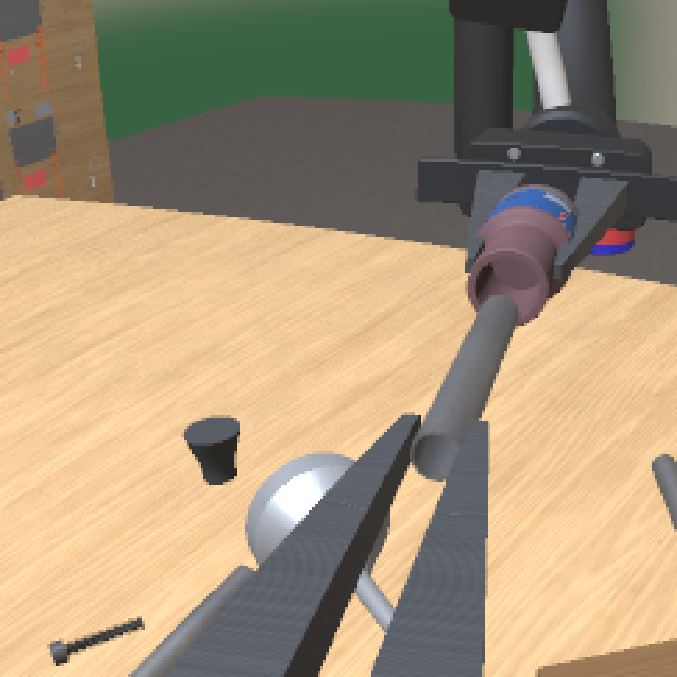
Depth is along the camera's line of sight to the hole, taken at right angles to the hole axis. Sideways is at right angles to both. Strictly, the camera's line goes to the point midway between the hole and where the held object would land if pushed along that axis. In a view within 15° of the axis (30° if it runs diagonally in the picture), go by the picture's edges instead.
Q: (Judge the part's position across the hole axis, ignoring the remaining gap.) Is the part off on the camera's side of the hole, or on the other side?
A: the camera's side
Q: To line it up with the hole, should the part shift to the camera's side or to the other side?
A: the other side
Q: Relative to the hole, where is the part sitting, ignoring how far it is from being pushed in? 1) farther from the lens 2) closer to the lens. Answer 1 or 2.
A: 2
